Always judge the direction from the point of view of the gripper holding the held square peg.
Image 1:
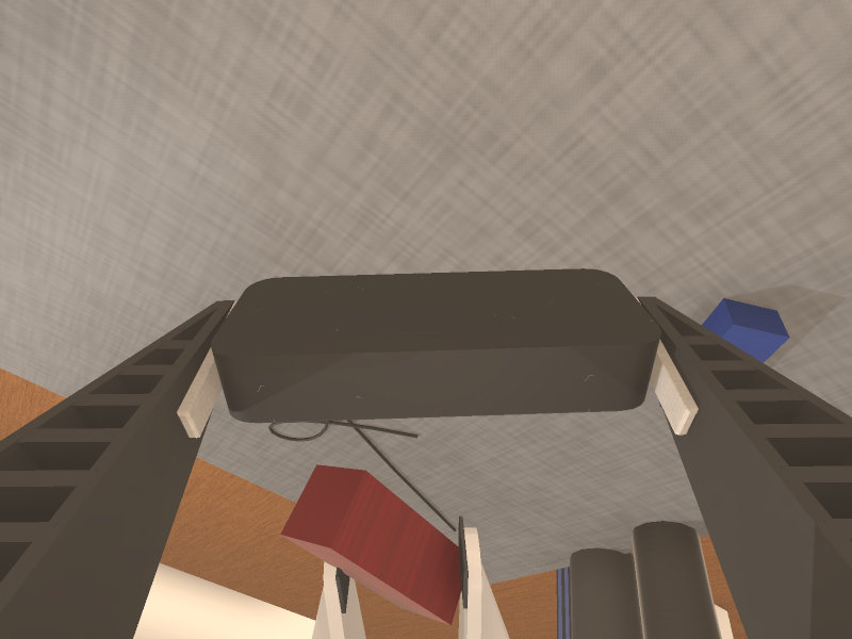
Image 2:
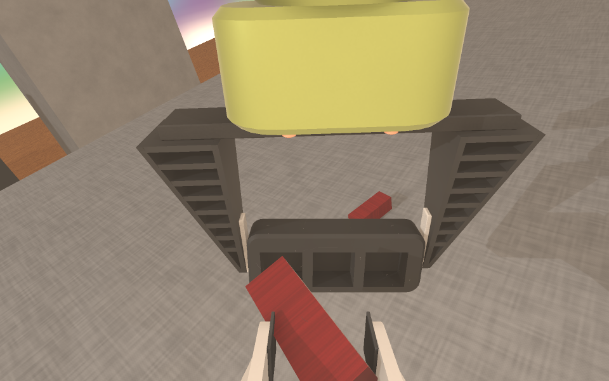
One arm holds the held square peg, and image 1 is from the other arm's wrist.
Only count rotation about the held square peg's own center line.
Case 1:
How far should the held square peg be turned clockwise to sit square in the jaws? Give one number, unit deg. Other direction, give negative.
26.0
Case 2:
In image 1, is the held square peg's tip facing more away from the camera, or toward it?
Toward
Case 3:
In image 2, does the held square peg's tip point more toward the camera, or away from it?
Away
